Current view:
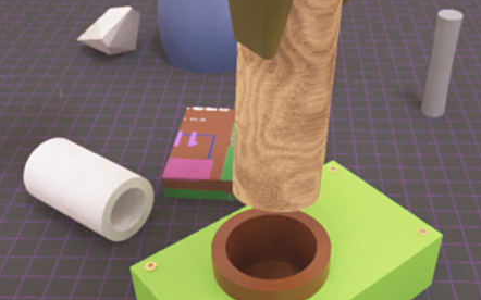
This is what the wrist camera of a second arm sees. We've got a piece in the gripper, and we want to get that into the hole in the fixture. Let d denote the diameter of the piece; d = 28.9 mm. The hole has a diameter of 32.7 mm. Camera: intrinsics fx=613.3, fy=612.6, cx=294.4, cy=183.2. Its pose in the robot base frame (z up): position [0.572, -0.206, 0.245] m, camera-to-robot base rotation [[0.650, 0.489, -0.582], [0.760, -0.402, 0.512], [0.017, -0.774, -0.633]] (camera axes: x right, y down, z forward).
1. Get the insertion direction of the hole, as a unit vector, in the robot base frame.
[0.00, 0.00, -1.00]
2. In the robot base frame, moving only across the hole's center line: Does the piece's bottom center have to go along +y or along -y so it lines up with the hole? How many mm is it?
2 mm -y
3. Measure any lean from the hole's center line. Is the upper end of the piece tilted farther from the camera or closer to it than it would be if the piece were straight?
farther
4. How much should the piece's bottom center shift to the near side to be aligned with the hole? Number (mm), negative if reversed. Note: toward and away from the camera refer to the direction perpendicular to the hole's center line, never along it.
1
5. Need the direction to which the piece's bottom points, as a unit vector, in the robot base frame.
[0.11, -0.18, -0.98]
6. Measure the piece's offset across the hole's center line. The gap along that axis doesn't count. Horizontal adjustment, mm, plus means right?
-2 mm
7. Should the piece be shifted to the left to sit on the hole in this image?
Yes
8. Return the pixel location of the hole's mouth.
(271, 245)
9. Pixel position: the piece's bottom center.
(276, 189)
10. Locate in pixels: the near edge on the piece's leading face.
(277, 211)
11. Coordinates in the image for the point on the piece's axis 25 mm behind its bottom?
(281, 119)
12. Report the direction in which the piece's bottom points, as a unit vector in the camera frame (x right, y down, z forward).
[-0.08, 0.88, 0.47]
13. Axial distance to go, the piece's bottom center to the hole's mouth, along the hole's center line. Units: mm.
25 mm
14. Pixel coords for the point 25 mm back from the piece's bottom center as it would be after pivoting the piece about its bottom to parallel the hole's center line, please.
(276, 126)
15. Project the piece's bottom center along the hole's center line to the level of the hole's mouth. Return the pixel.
(276, 244)
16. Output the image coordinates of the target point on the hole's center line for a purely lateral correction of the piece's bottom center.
(270, 190)
